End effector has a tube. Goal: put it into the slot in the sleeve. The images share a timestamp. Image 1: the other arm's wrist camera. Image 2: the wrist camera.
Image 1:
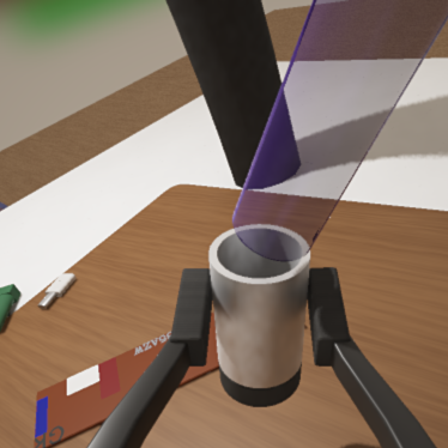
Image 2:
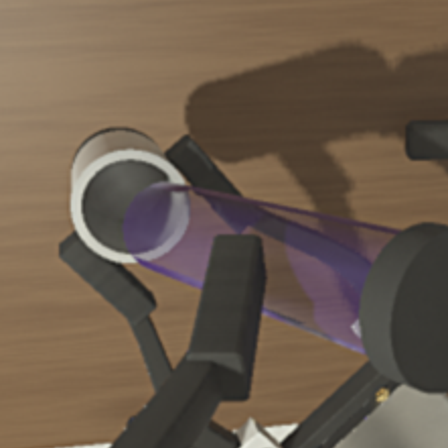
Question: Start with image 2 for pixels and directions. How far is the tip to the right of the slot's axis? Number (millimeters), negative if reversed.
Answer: 7.8
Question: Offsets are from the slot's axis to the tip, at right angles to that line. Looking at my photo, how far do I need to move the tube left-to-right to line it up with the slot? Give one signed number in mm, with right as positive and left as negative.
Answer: -7.8 mm
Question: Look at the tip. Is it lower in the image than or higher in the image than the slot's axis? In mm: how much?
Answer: 3.5 mm lower
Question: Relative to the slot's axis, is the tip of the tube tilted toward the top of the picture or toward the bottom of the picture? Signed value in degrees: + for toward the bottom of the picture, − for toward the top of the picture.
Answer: 2
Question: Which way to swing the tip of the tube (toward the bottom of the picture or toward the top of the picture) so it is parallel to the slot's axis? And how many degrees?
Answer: 2° up
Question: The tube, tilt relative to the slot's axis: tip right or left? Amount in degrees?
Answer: 21° left
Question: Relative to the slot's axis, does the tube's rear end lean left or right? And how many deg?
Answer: 21° right
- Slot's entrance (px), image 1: (259,251)
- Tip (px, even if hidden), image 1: (272,230)
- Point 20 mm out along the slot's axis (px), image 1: (259,199)
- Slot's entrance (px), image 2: (132,207)
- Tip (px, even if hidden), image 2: (164,226)
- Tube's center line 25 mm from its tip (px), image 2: (207,239)
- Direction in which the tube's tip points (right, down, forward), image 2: [-0.66, -0.18, 0.73]
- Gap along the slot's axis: 13.3 mm
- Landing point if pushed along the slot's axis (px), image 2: (160,217)
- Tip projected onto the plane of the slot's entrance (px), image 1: (271,265)
